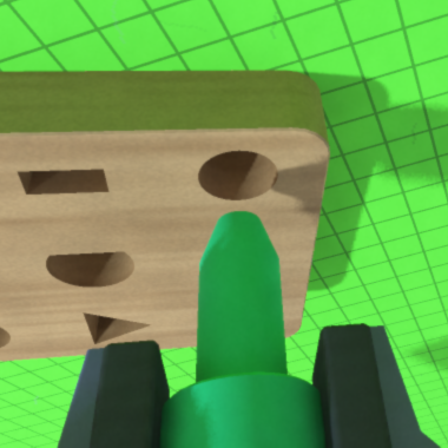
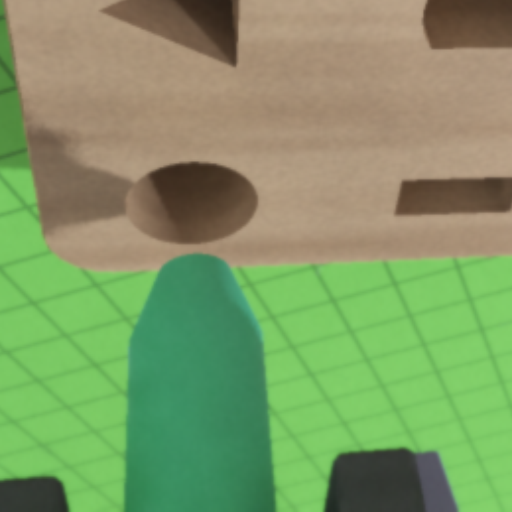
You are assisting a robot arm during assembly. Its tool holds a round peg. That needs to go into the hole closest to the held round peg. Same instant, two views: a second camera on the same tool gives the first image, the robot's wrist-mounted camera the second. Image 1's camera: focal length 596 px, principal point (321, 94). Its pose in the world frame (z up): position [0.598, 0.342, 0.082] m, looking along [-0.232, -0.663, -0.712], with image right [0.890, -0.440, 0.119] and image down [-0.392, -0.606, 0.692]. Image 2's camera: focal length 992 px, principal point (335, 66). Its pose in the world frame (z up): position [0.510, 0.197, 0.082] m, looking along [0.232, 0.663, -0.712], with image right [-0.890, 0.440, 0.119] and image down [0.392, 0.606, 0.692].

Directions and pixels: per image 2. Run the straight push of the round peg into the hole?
Not yet. Shift the round peg 1 mm away from the camera. Then guide it straight in.
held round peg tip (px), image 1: (238, 223)
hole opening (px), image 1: (238, 176)
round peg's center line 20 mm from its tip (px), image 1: (241, 341)
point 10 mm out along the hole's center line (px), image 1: (239, 224)
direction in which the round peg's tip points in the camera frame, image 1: [-0.12, -0.69, 0.71]
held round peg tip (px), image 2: (194, 275)
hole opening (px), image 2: (192, 204)
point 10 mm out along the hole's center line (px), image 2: (193, 284)
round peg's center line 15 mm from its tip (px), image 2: (198, 416)
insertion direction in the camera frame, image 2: [-0.12, -0.69, 0.71]
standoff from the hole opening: 9 mm
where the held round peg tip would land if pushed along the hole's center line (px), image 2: (193, 200)
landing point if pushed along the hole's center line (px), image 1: (237, 179)

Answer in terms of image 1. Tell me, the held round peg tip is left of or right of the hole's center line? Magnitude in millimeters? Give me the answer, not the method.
0 mm

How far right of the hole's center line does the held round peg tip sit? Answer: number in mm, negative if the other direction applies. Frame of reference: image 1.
0
